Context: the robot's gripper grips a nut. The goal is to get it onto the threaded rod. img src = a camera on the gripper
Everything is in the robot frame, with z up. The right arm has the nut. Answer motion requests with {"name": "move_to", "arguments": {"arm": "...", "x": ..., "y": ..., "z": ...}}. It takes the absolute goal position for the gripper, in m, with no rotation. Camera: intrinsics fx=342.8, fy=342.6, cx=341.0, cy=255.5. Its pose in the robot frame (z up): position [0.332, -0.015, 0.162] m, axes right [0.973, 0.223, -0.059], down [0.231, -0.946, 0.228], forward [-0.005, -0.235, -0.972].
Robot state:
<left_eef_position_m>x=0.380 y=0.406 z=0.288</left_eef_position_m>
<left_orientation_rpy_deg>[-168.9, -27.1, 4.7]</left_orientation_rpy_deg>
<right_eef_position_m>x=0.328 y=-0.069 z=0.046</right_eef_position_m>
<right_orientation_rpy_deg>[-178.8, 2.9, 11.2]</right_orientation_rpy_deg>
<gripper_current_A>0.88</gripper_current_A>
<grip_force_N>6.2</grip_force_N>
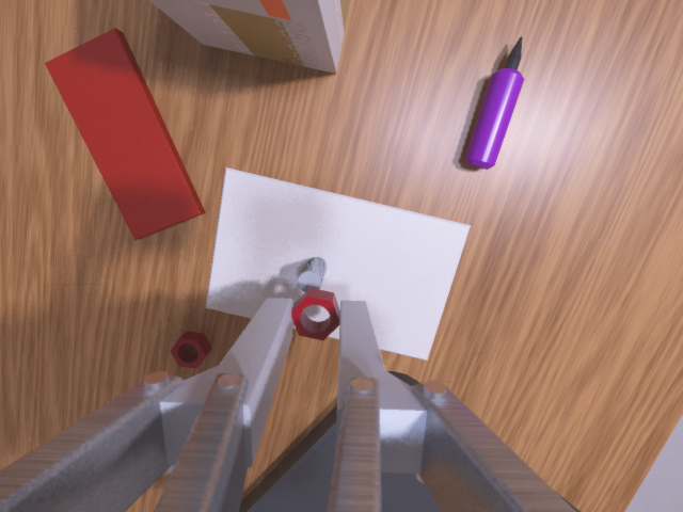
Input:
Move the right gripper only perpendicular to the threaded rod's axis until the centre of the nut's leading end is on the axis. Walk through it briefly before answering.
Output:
Now at x=0.328 y=-0.069 z=0.046
Move by x=-0.006 y=0.006 z=0.000
x: 0.328 - 0.006 = 0.322
y: -0.069 + 0.006 = -0.063
z: 0.046 + 0.000 = 0.046
Final answer: {"name": "move_to", "arguments": {"arm": "right", "x": 0.322, "y": -0.063, "z": 0.046}}
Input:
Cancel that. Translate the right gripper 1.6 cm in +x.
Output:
{"name": "move_to", "arguments": {"arm": "right", "x": 0.344, "y": -0.069, "z": 0.046}}
